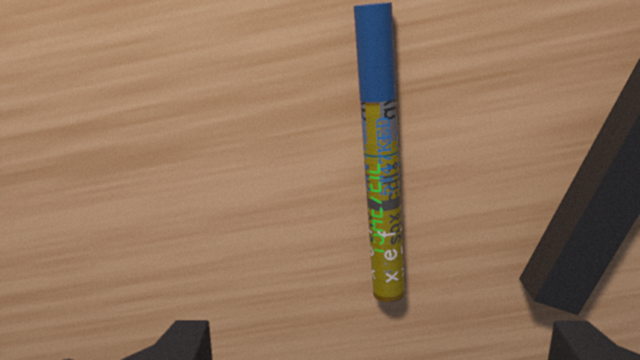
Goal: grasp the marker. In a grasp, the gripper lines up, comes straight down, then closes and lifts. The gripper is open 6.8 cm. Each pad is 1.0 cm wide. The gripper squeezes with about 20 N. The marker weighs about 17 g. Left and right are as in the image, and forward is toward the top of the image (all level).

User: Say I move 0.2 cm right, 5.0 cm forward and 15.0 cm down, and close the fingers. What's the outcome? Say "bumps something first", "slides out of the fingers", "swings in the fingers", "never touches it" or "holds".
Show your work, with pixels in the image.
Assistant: Open fingertips: (279, 30) and (436, 29)
Their height above the table: 0.3 cm
Way in: clear.
The fingers overlap it by 1.3 cm from their tips.
Width at the pads: 1.7 cm
Once gripped, the pads press on it about 5° from head-on.
Weight: about 17 g
Center of mass: (381, 161), 5.9 cm horizontally from the middle of where it's gripped
The pads can hold that.
Answer: holds

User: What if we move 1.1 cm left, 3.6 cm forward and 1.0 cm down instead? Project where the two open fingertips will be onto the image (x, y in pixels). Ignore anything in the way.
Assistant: (154, 157) and (501, 156)

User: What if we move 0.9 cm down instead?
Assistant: (219, 315) and (534, 315)

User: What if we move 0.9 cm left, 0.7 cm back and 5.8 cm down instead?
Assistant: (222, 243) and (443, 243)
